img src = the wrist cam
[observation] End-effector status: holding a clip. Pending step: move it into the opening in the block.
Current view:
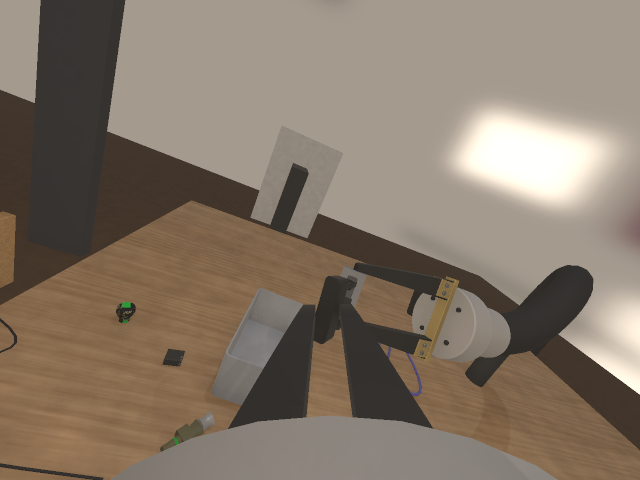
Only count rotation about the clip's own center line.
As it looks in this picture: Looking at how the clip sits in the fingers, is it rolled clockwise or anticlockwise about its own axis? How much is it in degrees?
19° clockwise
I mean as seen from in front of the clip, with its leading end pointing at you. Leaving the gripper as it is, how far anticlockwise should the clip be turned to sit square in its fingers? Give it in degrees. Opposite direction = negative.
-19
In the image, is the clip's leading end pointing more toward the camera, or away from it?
Away
